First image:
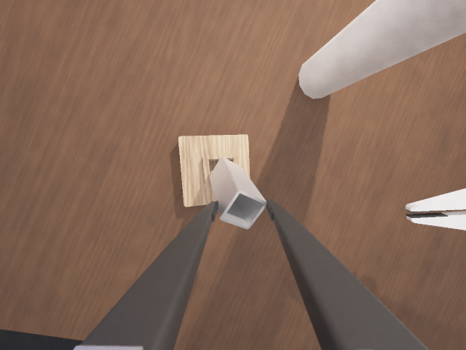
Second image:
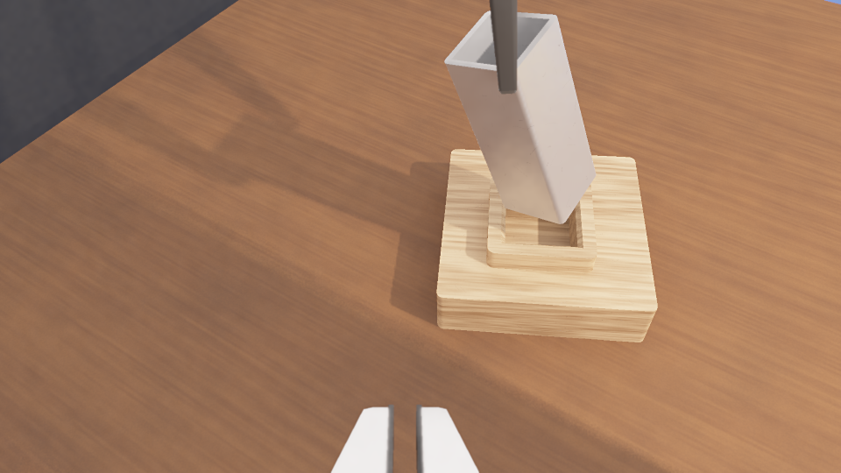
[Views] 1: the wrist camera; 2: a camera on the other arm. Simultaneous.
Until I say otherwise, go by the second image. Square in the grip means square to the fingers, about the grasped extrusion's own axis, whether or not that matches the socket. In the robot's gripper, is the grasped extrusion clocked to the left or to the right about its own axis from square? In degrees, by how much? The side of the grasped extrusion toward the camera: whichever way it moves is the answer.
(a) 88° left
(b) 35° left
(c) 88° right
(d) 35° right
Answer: b

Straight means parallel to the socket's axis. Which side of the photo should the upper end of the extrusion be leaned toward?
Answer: The right.

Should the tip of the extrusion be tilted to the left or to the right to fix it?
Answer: The tip should be tilted to the left.

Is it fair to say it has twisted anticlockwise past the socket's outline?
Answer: No

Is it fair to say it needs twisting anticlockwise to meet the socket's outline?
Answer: Yes

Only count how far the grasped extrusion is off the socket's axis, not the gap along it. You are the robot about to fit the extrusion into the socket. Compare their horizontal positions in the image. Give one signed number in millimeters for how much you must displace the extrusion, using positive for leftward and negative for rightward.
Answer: +1.7 mm

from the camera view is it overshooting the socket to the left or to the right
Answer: to the right

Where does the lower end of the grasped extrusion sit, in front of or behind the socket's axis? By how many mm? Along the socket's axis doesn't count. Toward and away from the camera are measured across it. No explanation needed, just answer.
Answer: 1.5 mm in front

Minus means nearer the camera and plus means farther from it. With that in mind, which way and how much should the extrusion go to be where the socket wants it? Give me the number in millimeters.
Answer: +1.5 mm

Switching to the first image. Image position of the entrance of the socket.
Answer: (222, 172)

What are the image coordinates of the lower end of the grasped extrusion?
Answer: (225, 172)

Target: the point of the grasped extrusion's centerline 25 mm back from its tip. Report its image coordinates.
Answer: (230, 181)

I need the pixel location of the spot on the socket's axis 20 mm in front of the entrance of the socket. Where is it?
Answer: (224, 173)

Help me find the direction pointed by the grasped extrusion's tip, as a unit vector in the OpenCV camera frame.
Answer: [-0.23, -0.42, 0.88]

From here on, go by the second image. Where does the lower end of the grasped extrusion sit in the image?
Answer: (549, 190)

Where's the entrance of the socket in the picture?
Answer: (541, 215)

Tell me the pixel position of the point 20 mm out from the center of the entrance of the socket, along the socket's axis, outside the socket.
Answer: (546, 183)

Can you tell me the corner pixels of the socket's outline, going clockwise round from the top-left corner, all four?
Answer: (506, 188), (574, 191), (578, 244), (505, 240)

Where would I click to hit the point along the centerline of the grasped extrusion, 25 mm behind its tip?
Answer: (535, 148)

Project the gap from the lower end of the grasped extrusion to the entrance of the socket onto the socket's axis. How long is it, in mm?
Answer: 18.0 mm

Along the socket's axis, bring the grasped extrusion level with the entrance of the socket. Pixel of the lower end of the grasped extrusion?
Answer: (544, 218)

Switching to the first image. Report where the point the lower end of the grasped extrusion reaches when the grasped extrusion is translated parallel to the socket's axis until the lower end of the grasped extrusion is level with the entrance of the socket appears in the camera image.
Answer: (223, 170)

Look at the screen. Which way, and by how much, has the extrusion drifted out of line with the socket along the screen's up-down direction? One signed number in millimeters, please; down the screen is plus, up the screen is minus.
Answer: -1.6 mm

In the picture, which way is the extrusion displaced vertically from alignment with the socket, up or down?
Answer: Up
